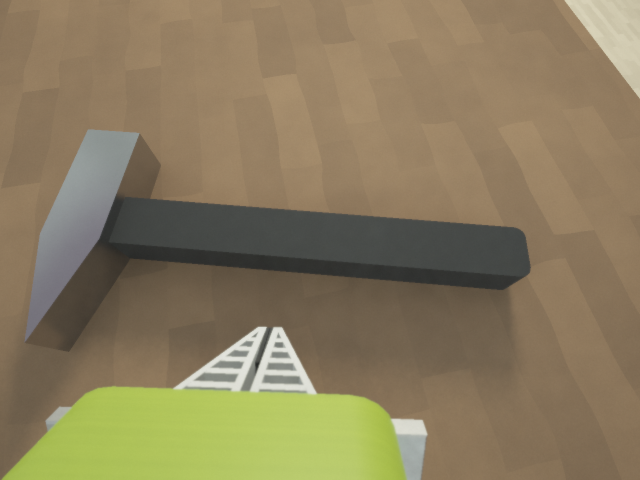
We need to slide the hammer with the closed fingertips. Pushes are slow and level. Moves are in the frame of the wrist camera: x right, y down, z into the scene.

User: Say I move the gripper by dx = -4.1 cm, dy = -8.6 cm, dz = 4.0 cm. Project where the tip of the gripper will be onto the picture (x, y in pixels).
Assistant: (203, 156)

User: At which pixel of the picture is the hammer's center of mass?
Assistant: (123, 219)

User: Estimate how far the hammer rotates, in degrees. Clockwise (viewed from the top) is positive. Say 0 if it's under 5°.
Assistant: -53
